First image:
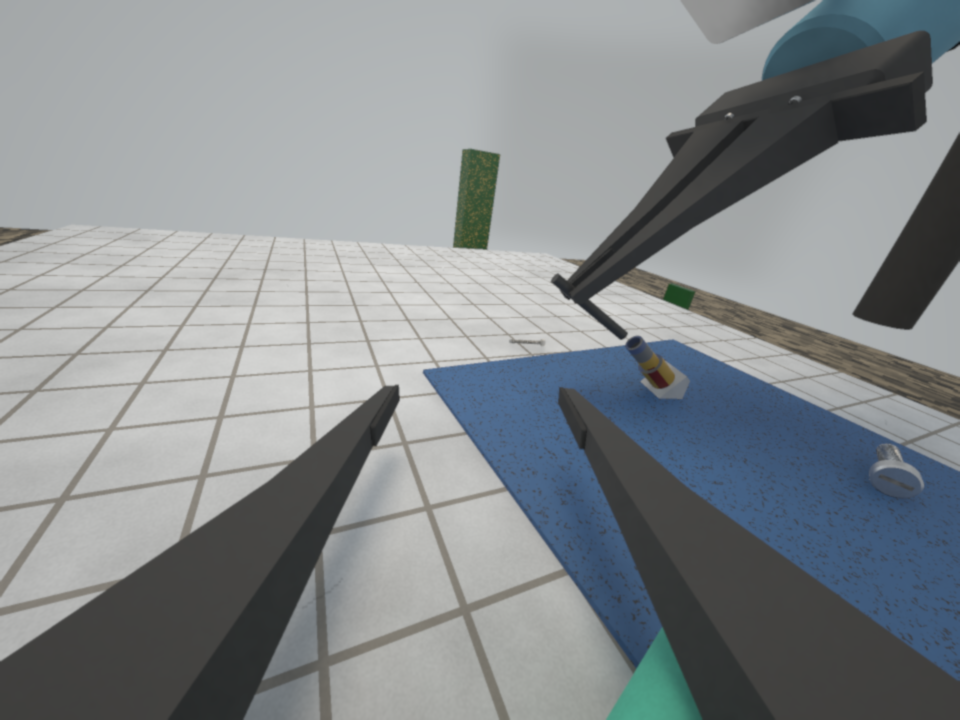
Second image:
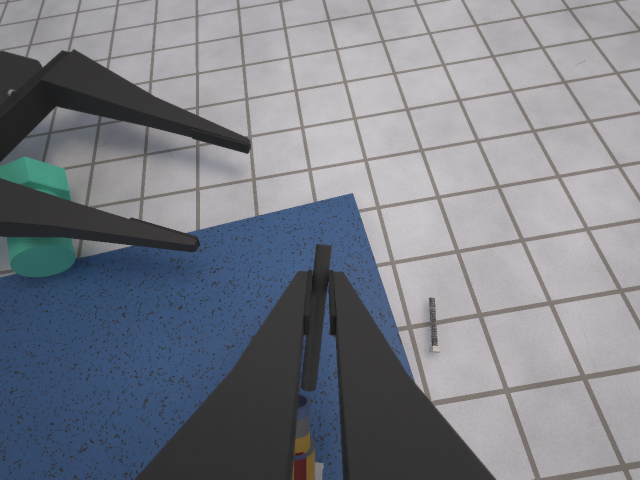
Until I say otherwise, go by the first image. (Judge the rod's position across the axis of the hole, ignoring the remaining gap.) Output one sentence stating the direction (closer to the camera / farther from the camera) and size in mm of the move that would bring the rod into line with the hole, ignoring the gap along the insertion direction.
Move it 4 mm closer to the camera.

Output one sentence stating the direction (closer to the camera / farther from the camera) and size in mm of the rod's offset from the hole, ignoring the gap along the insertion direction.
The rod is 4 mm farther from the camera.

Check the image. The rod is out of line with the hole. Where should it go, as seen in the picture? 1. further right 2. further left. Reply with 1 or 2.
1

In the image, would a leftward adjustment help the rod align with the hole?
No

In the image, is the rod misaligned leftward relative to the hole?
Yes

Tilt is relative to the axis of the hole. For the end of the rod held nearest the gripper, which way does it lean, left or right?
left

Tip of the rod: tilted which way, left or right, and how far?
9° to the right

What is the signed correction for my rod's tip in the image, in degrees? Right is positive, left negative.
-9°

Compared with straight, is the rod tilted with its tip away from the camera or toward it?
It's tilted with its tip toward the camera.

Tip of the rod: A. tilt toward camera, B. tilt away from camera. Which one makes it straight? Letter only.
B
